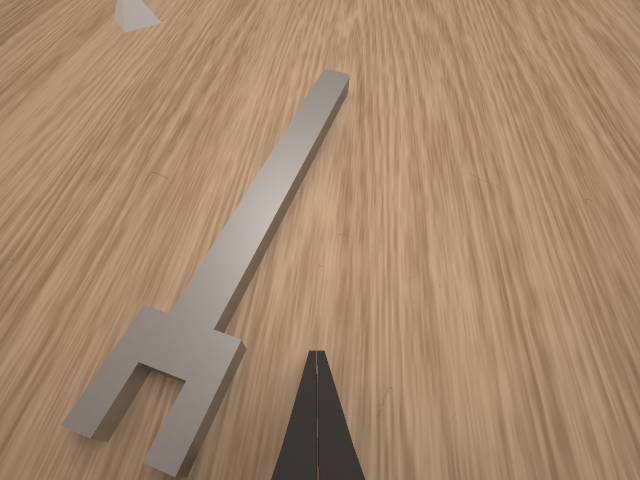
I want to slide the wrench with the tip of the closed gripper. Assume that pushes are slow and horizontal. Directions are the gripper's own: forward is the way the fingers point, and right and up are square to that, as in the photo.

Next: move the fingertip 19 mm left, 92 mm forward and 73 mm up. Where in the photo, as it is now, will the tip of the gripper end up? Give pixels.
(280, 140)

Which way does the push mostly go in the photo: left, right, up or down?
up

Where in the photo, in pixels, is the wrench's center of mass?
(260, 214)

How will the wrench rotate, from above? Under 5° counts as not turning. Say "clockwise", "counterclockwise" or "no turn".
counterclockwise

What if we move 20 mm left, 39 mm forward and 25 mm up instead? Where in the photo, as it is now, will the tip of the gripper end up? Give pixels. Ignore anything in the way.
(270, 257)

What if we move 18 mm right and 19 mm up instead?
(370, 314)

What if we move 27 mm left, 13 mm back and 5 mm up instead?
(227, 378)

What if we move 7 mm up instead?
(316, 344)

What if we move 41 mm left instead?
(198, 364)
